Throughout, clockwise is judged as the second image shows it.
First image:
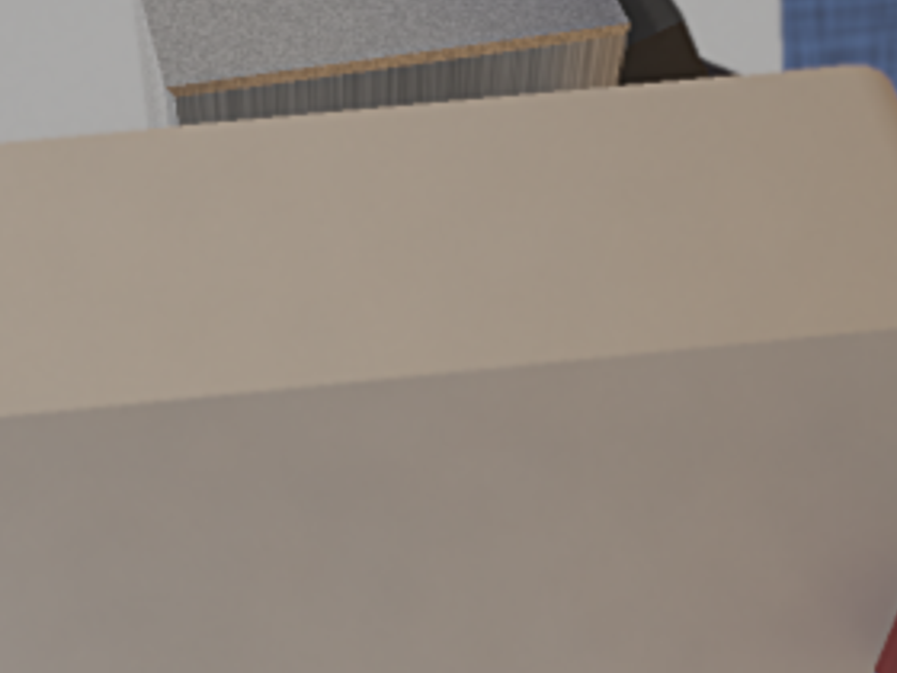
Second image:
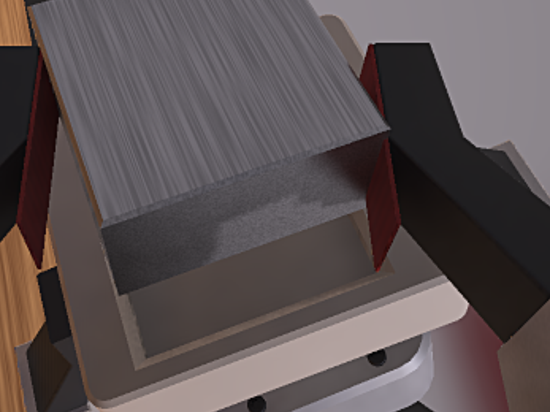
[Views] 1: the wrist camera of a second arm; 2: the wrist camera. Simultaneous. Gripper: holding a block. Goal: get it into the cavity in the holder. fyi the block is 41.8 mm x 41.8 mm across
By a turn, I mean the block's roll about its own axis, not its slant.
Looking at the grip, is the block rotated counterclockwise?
Yes
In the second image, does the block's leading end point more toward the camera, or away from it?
Away
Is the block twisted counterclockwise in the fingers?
Yes
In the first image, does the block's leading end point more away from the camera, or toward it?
Toward
